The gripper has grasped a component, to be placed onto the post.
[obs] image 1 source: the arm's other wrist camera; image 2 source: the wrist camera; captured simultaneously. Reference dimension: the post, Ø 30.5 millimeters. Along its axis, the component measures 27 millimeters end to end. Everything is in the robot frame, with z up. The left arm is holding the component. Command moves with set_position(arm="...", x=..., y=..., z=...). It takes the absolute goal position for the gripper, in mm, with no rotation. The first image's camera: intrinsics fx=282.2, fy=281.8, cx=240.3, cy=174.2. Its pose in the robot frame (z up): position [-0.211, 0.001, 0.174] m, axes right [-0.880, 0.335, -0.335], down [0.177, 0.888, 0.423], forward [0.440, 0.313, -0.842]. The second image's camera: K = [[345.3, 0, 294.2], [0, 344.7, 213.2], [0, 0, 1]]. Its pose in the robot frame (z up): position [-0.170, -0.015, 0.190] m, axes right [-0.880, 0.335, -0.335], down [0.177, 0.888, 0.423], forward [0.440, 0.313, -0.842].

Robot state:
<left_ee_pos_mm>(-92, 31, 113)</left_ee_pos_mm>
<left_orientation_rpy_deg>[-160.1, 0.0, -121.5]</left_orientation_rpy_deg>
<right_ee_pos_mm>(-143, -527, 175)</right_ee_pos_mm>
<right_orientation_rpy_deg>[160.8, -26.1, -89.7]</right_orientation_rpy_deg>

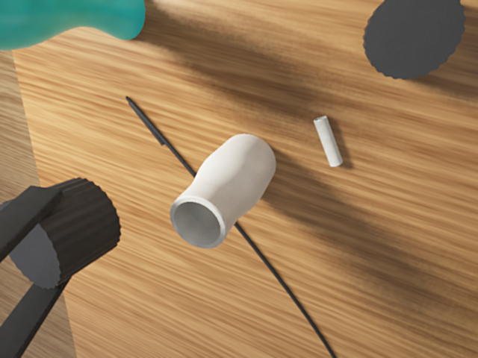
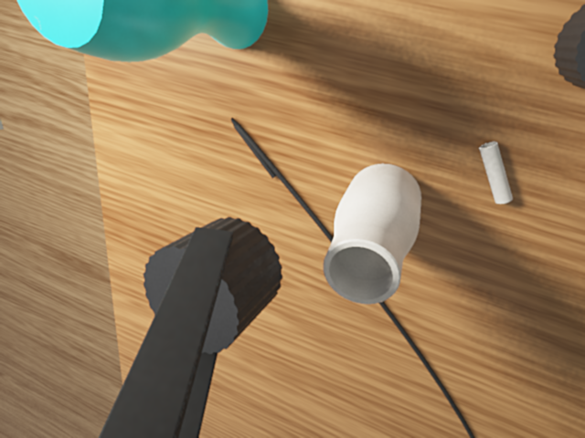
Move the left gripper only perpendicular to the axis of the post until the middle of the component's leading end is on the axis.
set_position(arm="left", x=-128, y=54, z=113)
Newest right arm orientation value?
[160.8, -26.1, -89.7]
